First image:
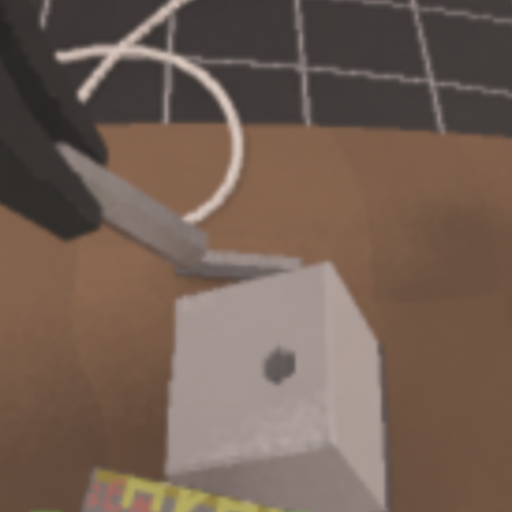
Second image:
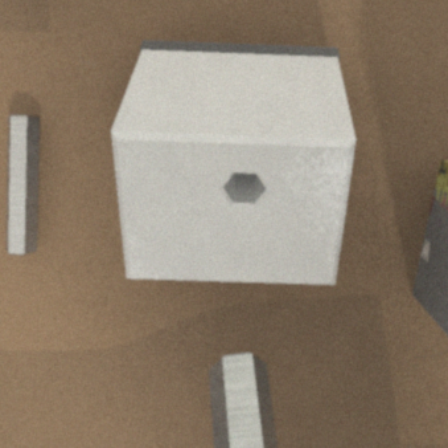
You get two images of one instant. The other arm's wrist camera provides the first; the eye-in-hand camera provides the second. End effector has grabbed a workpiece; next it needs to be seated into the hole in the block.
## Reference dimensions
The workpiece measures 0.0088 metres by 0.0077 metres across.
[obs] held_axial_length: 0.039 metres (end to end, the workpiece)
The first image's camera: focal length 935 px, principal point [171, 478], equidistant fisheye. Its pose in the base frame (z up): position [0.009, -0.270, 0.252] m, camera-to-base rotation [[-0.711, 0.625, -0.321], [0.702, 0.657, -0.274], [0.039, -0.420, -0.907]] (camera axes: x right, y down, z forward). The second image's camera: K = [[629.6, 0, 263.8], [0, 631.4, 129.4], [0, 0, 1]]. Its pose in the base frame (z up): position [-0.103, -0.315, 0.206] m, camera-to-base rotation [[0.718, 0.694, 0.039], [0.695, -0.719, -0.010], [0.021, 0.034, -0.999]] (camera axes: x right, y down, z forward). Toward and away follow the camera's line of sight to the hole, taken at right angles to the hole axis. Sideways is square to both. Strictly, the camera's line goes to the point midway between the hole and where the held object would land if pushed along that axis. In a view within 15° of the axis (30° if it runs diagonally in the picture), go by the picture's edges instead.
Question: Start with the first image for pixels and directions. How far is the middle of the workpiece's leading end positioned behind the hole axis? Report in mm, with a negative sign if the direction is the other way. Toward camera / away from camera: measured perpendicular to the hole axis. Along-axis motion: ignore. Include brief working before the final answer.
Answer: The first image: leading end at [193, 251], hole at [277, 365]
The second image: leading end at [237, 363], hole at [244, 190]
Let g be the gap along the axis, d the offset away from the first image's camera, and s the offset to the right in the first image
s ≈ 0.8 mm
In the first image it looks 27.1 mm out along the axis: 0.62 g + 0.78 d = 27.1
In the second image it looks 0.0 mm across the axis (right is positive): -0.85 d - 0.53 s = 0.0
Solving: g = 44.3 mm, d = -0.5 mm
Answer: -0.5

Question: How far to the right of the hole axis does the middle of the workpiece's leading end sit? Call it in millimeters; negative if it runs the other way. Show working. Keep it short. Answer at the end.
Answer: Leading end at [193, 251], hole at [277, 365]
Gap along the axis ≈ 44.2 mm
Pushed straight in, it lands at [281, 364]
Its miss has a component of 3.6 px to the right
Scale that way ≈ 4.38 px/mm
Offset = 3.6 / 4.38 = 0.8 mm
Answer: +0.8
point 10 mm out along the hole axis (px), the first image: [260, 343]
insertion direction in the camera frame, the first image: [0.47, 0.40, 0.79]
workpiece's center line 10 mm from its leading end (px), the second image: [244, 431]
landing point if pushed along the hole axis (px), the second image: [244, 186]
